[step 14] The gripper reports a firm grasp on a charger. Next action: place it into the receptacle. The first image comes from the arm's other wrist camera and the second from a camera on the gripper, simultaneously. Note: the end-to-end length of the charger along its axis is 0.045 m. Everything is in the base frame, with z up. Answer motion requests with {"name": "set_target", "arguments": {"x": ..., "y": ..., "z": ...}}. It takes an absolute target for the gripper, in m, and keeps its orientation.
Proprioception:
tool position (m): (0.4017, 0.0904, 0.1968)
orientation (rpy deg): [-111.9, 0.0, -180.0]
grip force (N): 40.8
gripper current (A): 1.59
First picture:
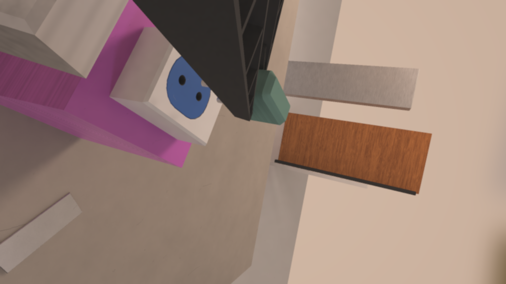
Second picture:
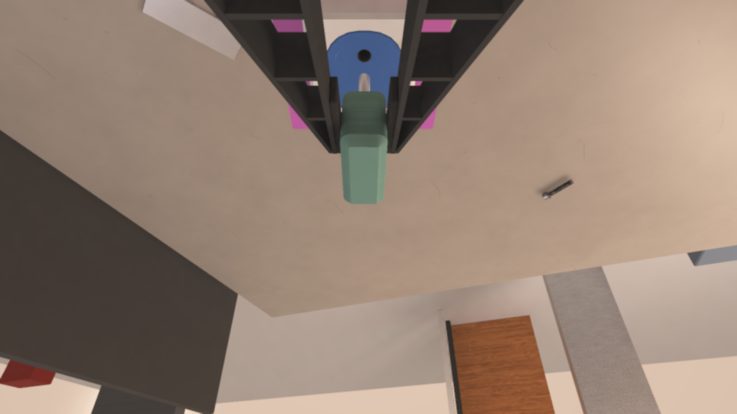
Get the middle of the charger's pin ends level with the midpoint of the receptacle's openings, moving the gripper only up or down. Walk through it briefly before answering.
Now at (0.4017, 0.0904, 0.1968)
Move by (0.0000, 0.0000, -0.0148)
x: 0.4017 + 0.0000 = 0.4017
y: 0.0904 + 0.0000 = 0.0904
z: 0.1968 - 0.0148 = 0.1820
Answer: {"name": "set_target", "arguments": {"x": 0.4017, "y": 0.0904, "z": 0.1820}}
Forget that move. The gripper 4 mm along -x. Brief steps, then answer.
Now at (0.4017, 0.0904, 0.1968)
Move by (-0.0040, 0.0000, 0.0000)
x: 0.4017 - 0.0040 = 0.3977
y: 0.0904 + 0.0000 = 0.0904
z: 0.1968 + 0.0000 = 0.1968
Answer: {"name": "set_target", "arguments": {"x": 0.3977, "y": 0.0904, "z": 0.1968}}
